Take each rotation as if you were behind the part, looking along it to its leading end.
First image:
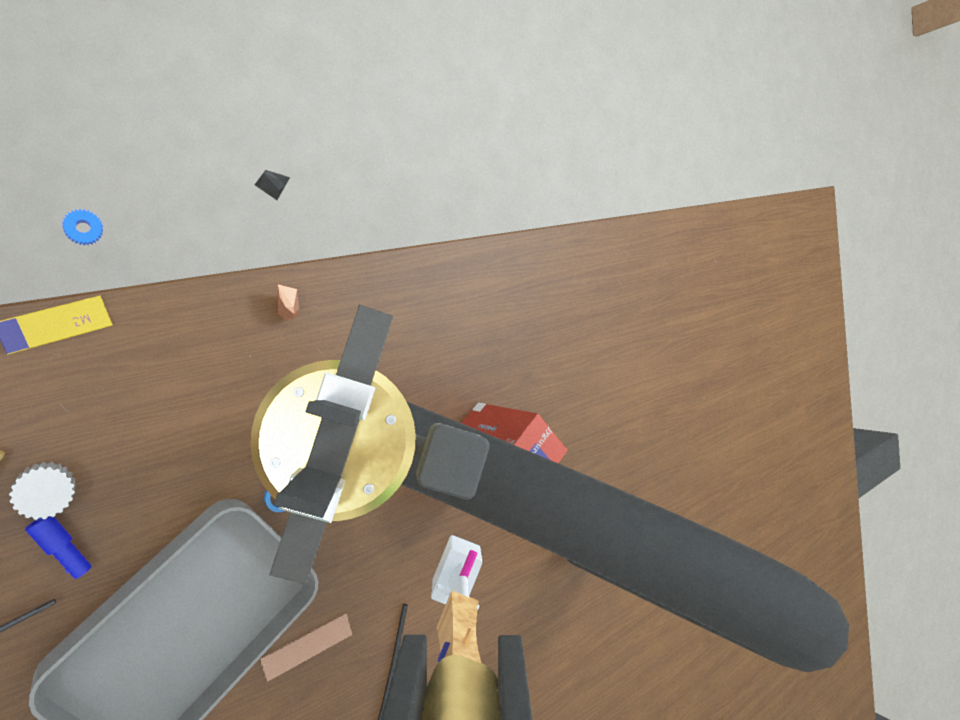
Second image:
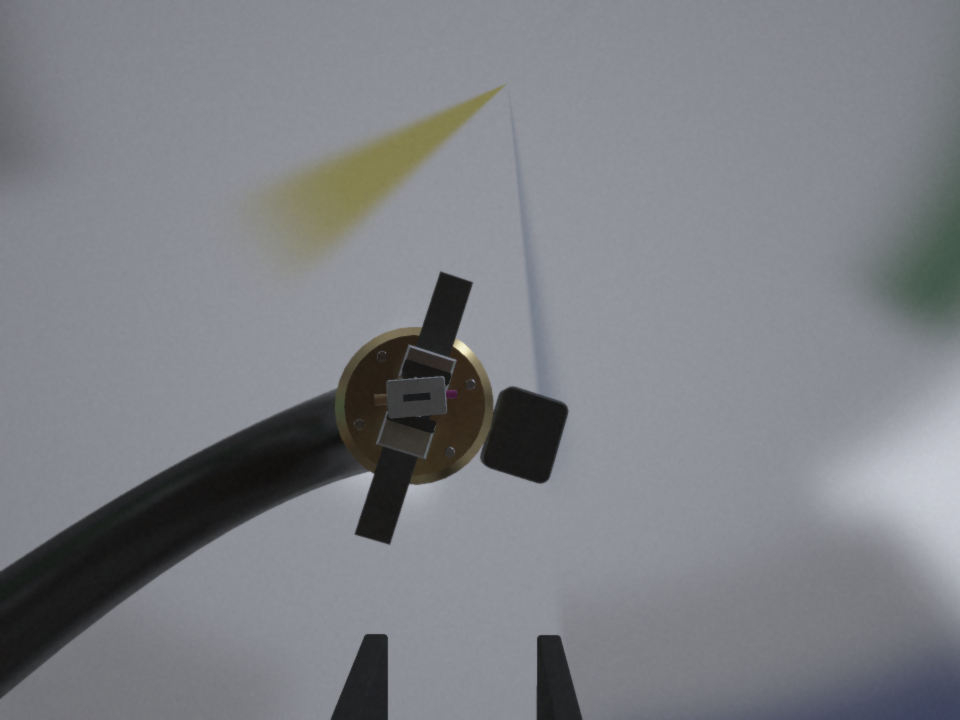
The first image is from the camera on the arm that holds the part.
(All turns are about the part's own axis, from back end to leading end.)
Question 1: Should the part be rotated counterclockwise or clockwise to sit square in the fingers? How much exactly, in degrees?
counterclockwise, 22 degrees
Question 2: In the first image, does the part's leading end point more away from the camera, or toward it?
away
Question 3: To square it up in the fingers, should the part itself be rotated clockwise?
no
